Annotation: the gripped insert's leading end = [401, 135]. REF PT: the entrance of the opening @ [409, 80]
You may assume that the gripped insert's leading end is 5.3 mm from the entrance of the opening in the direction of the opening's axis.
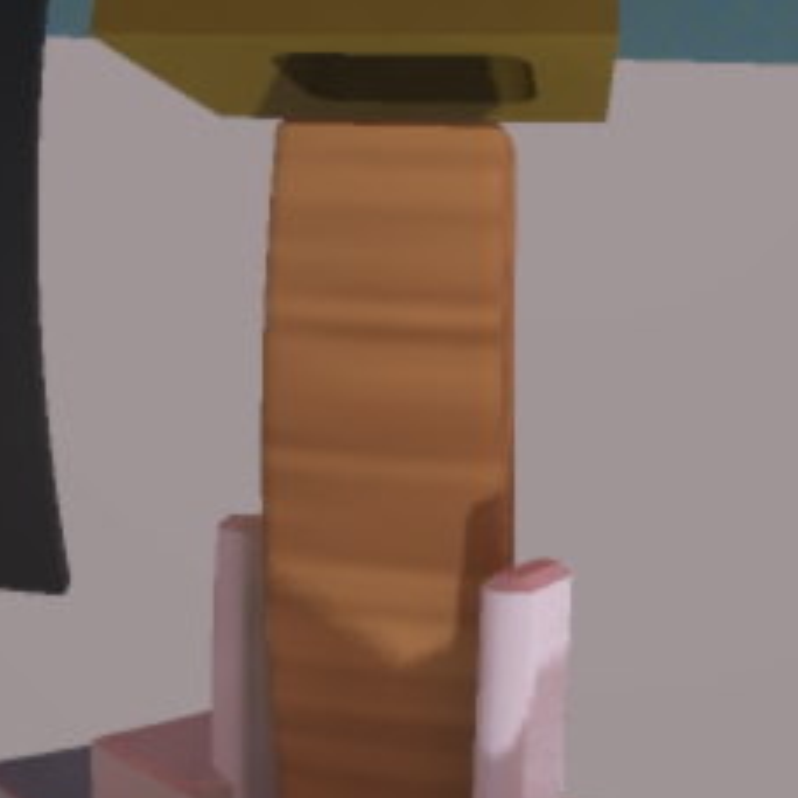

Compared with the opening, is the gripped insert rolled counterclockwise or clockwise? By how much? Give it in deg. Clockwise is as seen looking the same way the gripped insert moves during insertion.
0°

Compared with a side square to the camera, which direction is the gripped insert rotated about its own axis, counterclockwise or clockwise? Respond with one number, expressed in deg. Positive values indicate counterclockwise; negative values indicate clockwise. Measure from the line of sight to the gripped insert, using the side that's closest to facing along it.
12

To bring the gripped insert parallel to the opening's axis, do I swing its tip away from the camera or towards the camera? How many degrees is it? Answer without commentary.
0°

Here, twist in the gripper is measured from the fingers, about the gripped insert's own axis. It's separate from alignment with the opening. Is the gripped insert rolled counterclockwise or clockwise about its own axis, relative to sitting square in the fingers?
clockwise

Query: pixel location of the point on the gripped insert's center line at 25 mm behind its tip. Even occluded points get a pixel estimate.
[392, 401]

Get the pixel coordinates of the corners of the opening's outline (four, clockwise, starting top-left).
[259, 52], [529, 54], [538, 103], [315, 101]

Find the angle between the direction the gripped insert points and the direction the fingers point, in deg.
7

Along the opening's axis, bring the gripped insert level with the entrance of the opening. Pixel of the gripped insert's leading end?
[404, 81]

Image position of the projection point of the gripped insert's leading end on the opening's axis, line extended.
[406, 135]

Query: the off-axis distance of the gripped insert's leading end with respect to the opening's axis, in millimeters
0.5
